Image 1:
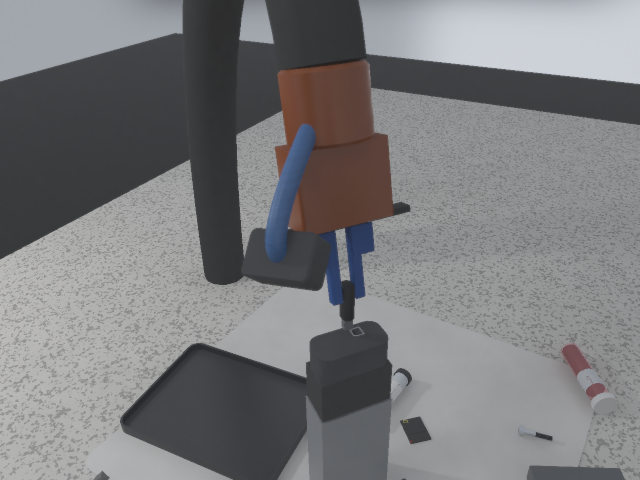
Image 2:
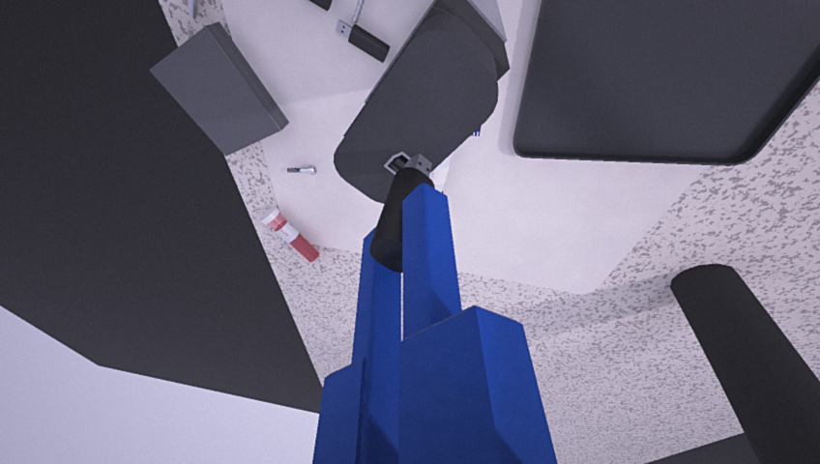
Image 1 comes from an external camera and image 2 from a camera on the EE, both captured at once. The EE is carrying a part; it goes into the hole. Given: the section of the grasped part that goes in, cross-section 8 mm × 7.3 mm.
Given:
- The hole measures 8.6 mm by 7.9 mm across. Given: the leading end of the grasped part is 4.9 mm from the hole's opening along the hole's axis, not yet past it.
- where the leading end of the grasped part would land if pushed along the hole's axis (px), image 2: (421, 157)
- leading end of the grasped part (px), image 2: (419, 164)
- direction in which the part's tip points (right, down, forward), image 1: [0.02, 0.86, 0.51]
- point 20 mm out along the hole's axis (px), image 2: (391, 197)
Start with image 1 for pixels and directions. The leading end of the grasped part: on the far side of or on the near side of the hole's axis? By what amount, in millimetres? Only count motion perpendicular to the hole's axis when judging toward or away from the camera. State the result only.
0.9 mm to the near side
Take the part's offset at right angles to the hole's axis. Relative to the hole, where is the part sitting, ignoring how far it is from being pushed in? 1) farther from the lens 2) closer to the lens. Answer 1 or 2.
2
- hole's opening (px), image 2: (402, 166)
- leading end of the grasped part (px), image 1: (346, 327)
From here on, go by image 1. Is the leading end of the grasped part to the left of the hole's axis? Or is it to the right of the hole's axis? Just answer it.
left
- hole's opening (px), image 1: (356, 331)
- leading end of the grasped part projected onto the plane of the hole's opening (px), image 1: (346, 332)
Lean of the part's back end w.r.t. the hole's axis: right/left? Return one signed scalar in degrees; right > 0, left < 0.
0.0
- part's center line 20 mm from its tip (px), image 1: (346, 309)
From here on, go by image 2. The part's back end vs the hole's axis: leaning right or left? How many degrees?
0.0°
